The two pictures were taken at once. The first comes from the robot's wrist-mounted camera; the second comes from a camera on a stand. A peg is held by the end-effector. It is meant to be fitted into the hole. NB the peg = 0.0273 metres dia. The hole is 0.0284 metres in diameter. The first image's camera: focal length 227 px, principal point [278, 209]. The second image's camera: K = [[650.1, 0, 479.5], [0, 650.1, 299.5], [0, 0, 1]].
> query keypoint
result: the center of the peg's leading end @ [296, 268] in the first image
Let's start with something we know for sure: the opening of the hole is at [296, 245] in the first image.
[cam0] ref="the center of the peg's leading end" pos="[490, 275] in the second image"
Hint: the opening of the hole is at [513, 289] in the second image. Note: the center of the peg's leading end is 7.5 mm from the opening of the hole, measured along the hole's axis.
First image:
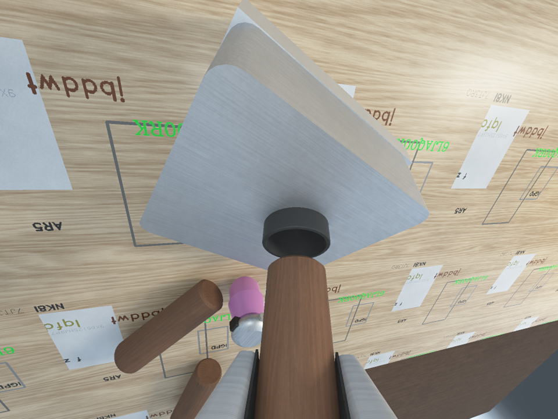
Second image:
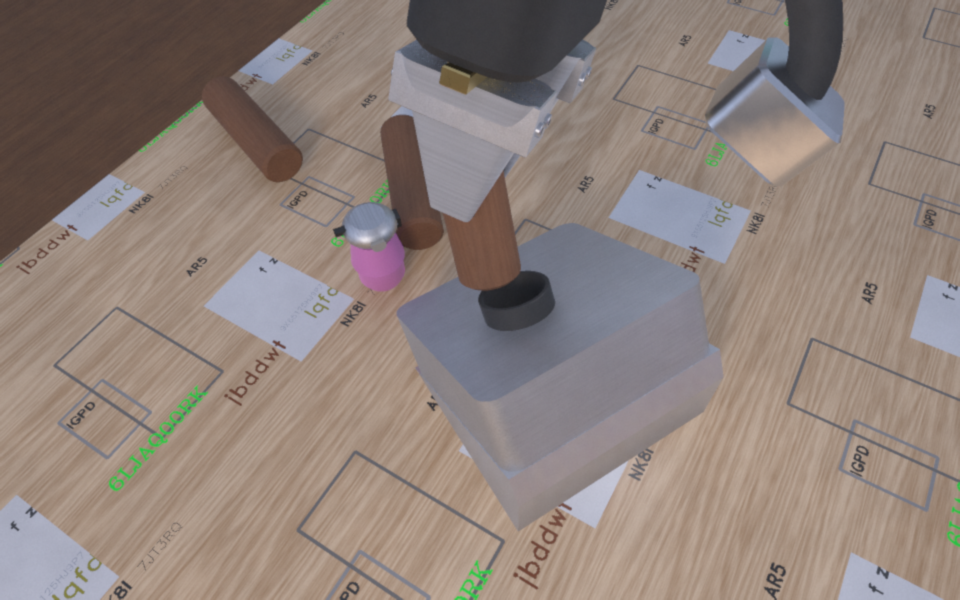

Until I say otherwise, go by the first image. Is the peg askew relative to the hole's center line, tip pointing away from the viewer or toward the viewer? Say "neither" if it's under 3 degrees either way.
away
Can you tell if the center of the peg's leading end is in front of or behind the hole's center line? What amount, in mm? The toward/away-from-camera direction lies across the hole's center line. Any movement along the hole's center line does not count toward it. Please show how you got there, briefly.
The first image: tip at [296, 268], hole at [296, 245]
The second image: tip at [490, 275], hole at [513, 289]
Let g be the gap along the axis, d the offset away from the first image's camera, and s the offset to the right in the first image
s ≈ 0.1 mm
In the first image it looks 10.7 mm out along the axis: 0.88 g + 0.48 d = 10.7
In the second image it looks -7.6 mm across the axis (right is positive): -0.88 d - 0.48 s = -7.6
Solving: g = 7.5 mm, d = 8.6 mm
Answer: behind, 8.6 mm
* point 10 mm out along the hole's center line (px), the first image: [296, 265]
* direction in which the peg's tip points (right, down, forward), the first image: [0.05, -0.73, 0.69]
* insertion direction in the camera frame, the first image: [0.04, -0.79, 0.61]
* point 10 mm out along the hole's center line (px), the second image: [507, 269]
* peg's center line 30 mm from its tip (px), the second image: [477, 212]
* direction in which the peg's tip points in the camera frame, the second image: [0.19, 0.83, 0.52]
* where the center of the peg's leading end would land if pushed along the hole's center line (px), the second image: [495, 290]
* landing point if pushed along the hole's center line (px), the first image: [296, 253]
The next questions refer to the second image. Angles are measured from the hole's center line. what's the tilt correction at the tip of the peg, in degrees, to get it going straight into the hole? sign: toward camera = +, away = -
+3°
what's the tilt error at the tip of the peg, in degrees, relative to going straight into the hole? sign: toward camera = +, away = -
-3°
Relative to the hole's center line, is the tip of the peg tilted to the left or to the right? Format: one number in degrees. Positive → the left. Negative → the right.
5
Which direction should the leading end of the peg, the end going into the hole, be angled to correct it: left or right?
right
